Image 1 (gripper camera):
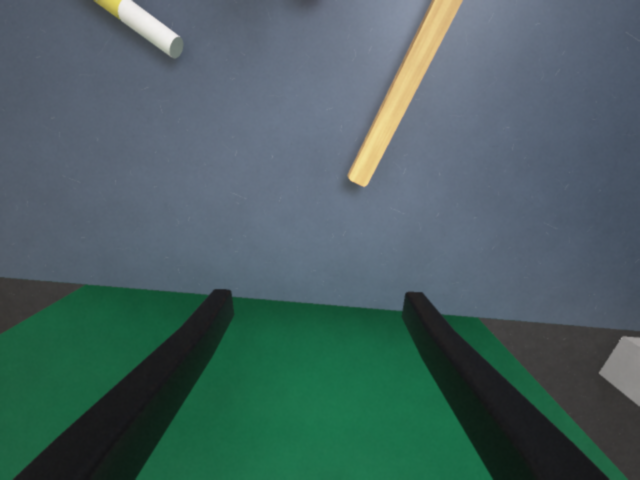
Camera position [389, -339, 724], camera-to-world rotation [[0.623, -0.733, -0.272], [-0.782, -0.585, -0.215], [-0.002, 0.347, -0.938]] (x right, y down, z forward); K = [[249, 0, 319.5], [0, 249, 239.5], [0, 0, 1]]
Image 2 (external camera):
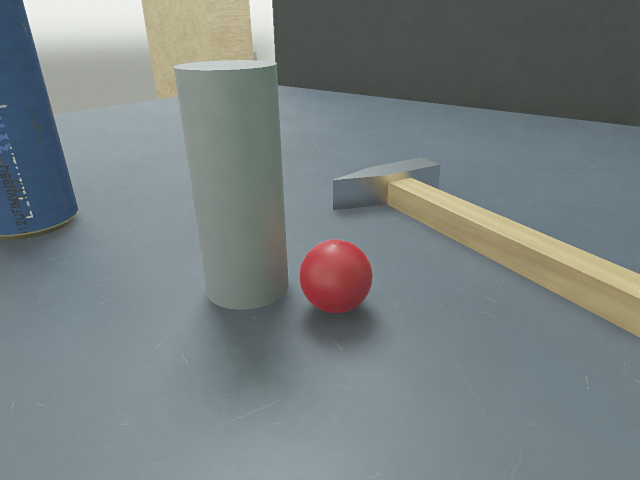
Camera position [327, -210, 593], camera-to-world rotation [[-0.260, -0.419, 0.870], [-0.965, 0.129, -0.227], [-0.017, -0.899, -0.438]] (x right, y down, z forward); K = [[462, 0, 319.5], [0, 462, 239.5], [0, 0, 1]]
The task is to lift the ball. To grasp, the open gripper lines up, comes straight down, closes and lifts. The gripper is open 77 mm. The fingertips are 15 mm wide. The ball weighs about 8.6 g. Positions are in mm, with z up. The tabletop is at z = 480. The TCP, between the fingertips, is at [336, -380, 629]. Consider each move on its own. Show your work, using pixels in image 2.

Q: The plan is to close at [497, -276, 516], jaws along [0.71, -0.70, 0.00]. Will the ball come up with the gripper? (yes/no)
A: Open fingertips: [326, 252] and [402, 188]
Their height above the table: 36 mm
Way in: clear.
Between the pads: nothing. They close 5 mm short of it.
Answer: no

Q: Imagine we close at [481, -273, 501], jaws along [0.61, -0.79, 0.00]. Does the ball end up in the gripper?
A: Open fingertips: [318, 307] and [418, 231]
Their height above the table: 21 mm
Way in: clear.
The fingers overlap it by 8 mm from their tips.
They meet a corner or a slope.
That's too steep for friction to hold.
Answer: No.

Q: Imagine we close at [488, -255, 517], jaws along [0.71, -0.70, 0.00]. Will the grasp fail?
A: Open fingertips: [273, 270] and [369, 196]
Their height above the table: 37 mm
Way in: clear.
Between the pads: nothing. They close 7 mm short of it.
Answer: Yes.

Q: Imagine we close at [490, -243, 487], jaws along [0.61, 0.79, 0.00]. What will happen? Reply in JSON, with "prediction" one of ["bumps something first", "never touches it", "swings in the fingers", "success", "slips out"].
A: Open fingertips: [222, 276] and [388, 312]
Their height above the table: 7 mm
Way in: a finger hits the cylinder at [206, 65].
Answer: {"prediction": "bumps something first"}
